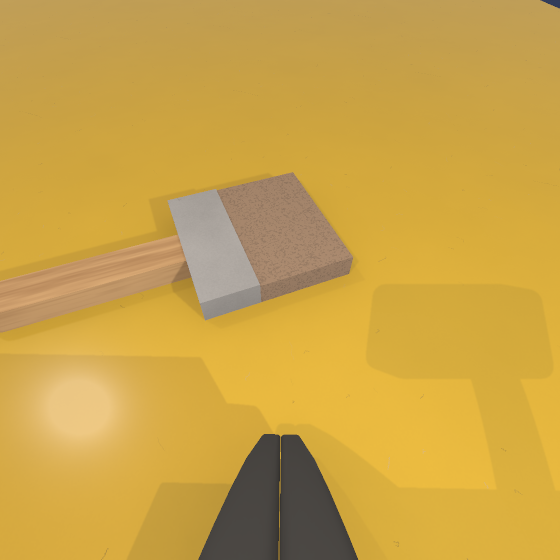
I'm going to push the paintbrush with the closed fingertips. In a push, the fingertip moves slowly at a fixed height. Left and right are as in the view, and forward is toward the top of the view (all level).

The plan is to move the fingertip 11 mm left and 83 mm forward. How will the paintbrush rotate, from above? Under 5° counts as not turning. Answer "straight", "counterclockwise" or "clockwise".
counterclockwise

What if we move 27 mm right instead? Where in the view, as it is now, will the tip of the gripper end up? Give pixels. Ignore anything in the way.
(364, 444)
